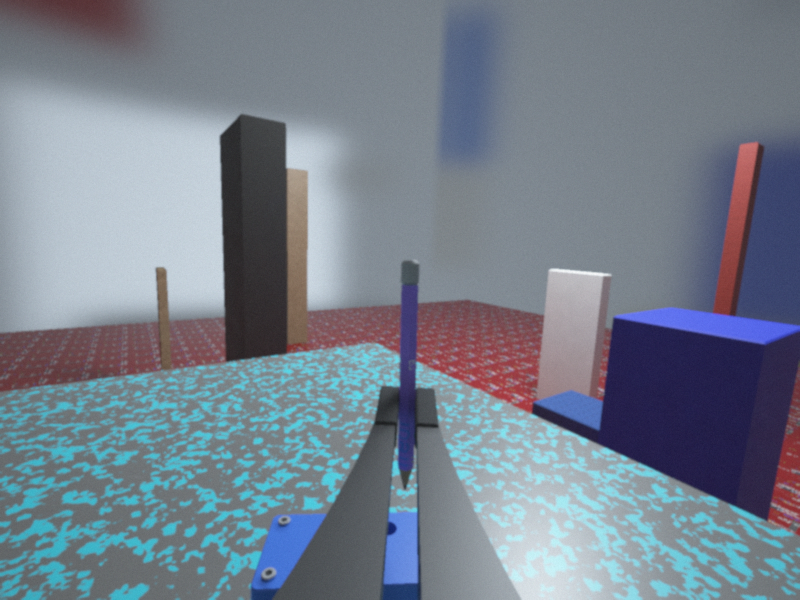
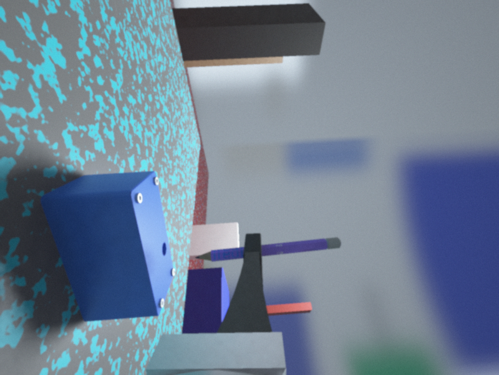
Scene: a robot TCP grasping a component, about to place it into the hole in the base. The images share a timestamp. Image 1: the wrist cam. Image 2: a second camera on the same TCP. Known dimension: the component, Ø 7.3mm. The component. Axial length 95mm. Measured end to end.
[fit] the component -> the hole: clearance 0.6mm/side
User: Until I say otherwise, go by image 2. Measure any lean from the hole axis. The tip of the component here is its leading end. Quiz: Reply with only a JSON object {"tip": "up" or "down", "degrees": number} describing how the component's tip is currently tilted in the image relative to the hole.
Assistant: {"tip": "down", "degrees": 1.9}

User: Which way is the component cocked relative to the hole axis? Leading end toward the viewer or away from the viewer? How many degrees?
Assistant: 1.1° toward

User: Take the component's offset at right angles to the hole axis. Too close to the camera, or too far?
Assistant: Too far.

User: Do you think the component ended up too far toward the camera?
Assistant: No
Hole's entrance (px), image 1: (386, 528)
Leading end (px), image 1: (404, 489)
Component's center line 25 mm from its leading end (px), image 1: (406, 432)
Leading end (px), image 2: (195, 257)
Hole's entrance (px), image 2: (164, 249)
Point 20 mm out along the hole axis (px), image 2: (196, 246)
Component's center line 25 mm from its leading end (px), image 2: (234, 253)
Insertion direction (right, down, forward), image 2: [-1.00, 0.06, -0.03]
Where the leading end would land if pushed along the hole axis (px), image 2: (165, 259)
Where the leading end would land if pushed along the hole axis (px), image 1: (403, 530)
